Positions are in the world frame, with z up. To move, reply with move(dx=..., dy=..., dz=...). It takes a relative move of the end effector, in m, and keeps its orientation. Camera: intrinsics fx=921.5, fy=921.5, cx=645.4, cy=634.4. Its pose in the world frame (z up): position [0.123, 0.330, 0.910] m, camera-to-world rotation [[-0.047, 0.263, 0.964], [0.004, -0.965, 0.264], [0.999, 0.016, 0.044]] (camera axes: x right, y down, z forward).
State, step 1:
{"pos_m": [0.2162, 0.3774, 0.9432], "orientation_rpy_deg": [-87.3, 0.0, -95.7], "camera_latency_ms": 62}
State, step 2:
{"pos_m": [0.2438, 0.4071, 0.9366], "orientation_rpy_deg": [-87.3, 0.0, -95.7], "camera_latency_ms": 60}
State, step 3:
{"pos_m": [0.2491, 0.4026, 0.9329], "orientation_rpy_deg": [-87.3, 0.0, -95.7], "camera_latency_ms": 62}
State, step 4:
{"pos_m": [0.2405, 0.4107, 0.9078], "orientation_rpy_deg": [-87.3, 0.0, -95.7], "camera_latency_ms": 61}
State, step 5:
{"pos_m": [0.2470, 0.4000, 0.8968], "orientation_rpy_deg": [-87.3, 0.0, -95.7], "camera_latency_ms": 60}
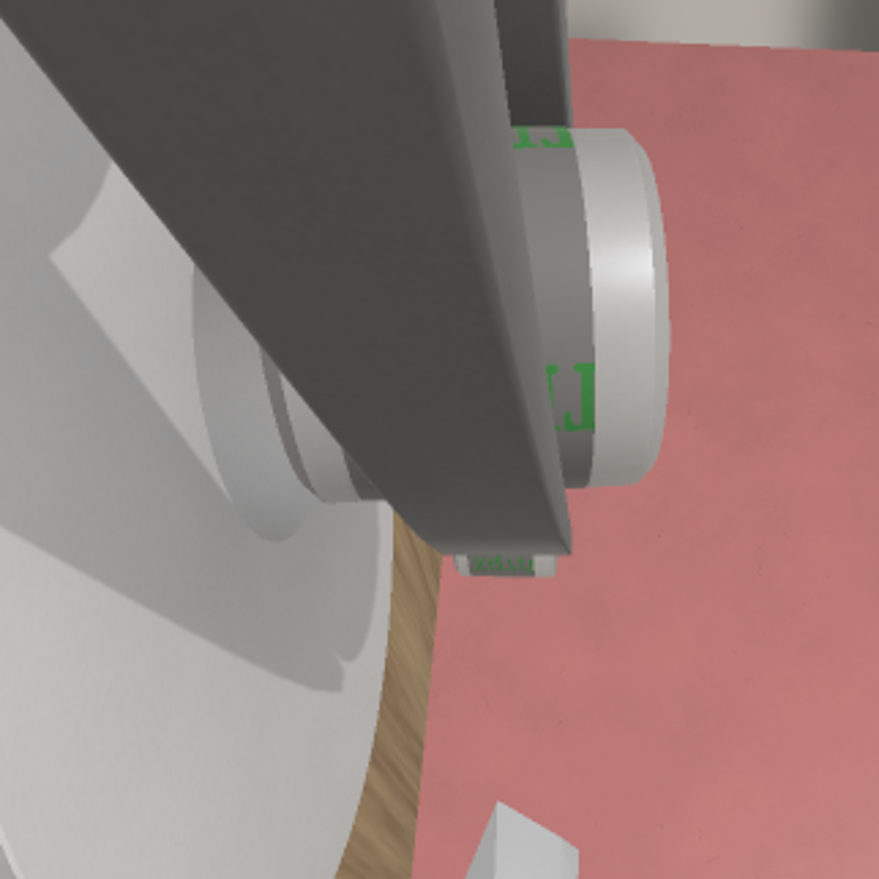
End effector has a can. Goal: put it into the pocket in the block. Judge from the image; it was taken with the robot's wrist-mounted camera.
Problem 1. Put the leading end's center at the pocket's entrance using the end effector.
move(dx=0.0076, dy=-0.0004, dz=-0.0049)
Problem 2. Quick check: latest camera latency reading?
60 ms
